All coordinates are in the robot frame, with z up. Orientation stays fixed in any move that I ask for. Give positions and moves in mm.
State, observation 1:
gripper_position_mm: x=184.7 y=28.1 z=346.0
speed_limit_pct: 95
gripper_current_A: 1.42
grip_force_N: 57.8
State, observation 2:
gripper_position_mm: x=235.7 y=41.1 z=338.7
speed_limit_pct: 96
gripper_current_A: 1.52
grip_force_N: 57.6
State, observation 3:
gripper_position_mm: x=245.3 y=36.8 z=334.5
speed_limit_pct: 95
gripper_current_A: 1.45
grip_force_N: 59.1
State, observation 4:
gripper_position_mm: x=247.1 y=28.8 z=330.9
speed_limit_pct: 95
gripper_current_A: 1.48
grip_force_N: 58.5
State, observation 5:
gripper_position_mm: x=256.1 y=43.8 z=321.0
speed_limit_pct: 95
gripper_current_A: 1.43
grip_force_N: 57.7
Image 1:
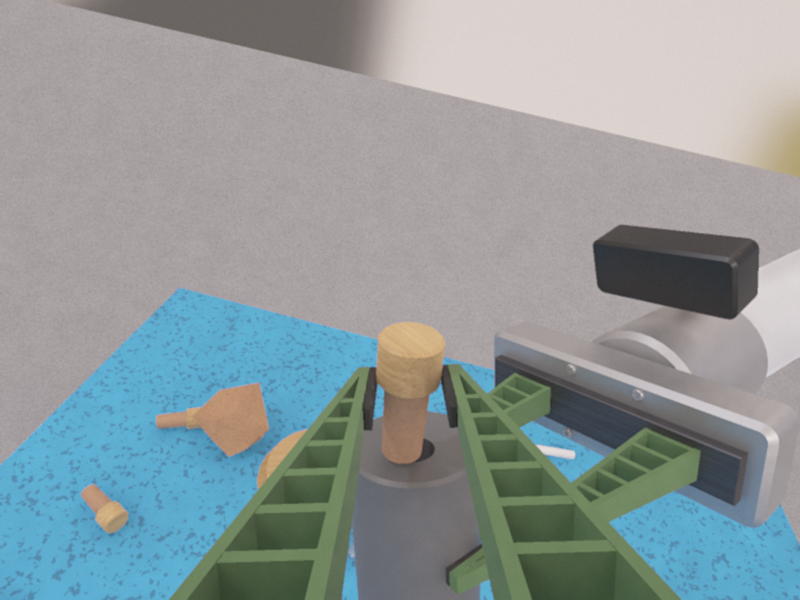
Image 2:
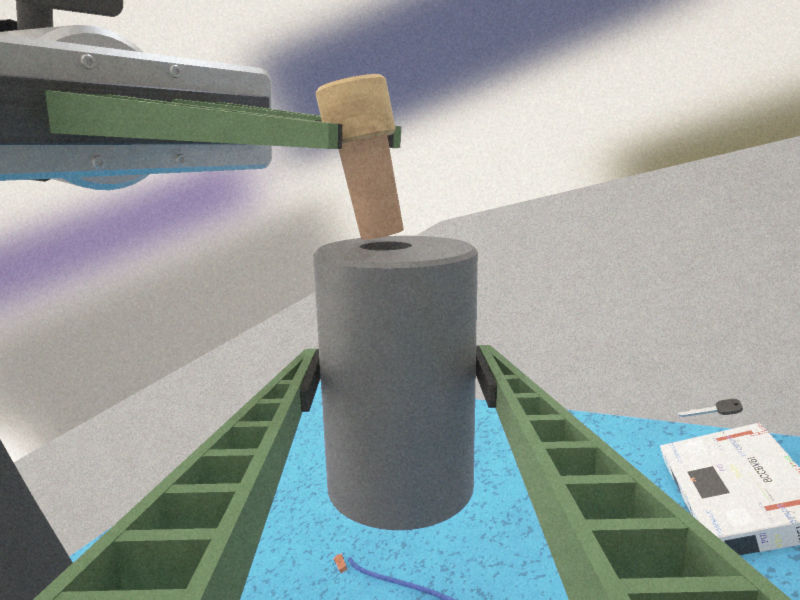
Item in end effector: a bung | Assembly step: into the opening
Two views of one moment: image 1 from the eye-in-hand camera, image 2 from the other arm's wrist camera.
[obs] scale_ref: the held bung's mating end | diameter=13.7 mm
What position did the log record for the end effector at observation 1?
x=184.7 y=28.1 z=346.0
